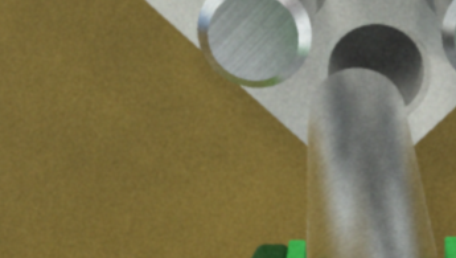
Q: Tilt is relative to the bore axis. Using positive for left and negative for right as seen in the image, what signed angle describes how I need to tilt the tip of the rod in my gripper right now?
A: -3°
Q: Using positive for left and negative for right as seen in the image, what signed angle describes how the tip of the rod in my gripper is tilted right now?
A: 3°
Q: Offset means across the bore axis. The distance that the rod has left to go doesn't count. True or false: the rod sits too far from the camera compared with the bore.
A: True
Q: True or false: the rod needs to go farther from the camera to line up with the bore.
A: False
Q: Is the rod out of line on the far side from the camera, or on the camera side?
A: On the far side from the camera, 2.1 mm.
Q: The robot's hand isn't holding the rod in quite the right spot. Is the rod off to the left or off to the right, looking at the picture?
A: It's off to the left.
